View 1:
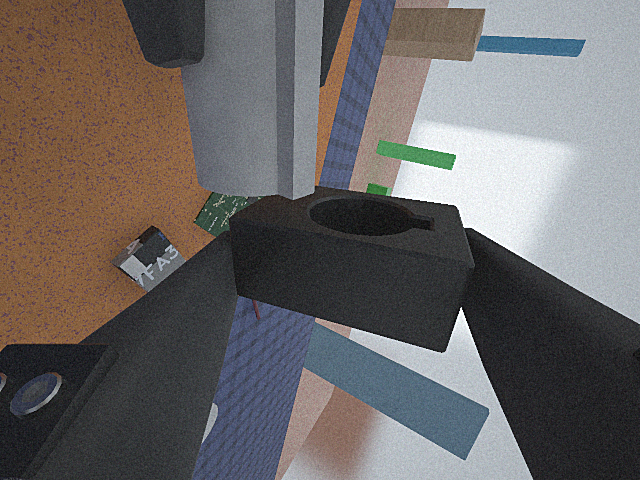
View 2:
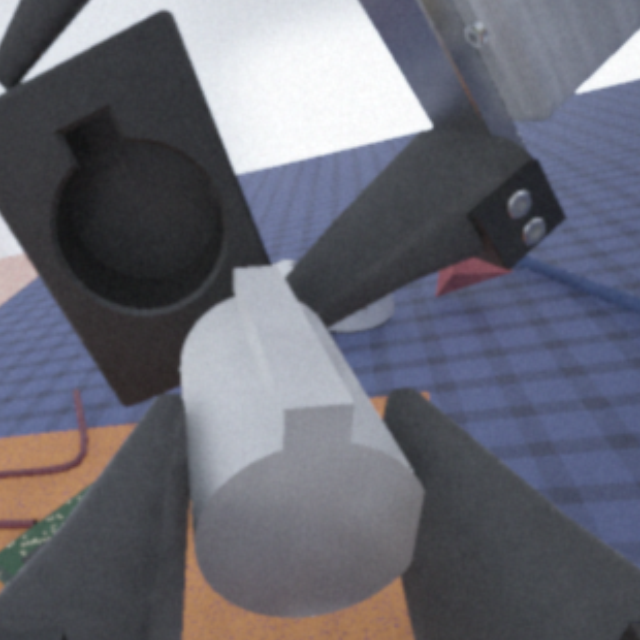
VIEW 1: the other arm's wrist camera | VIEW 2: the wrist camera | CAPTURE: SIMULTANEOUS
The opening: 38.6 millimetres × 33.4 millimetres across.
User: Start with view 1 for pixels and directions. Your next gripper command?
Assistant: Swing the gripped peg's back end 2.3° away from the camera, pivoting on its leading end. Roll it 20.8° counterclockwise, as seen from its back end. Move the gripped peg 34.3 mm right and 1.0 mm towards the camera. Then push it straight in.
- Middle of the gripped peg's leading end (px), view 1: (253, 178)
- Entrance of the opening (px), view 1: (360, 212)
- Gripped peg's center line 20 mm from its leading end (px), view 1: (249, 107)
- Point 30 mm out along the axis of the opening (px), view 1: (372, 111)
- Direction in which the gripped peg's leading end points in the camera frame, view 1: [-0.05, 0.88, 0.48]
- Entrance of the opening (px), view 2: (140, 234)
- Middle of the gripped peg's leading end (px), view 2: (256, 365)
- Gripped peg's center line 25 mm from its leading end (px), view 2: (277, 430)
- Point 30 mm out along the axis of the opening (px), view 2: (132, 291)
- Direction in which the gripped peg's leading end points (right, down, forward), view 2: [-0.09, -0.52, 0.85]
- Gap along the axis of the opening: 9.7 mm
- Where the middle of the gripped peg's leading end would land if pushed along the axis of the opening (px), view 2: (251, 344)
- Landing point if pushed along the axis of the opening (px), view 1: (255, 207)
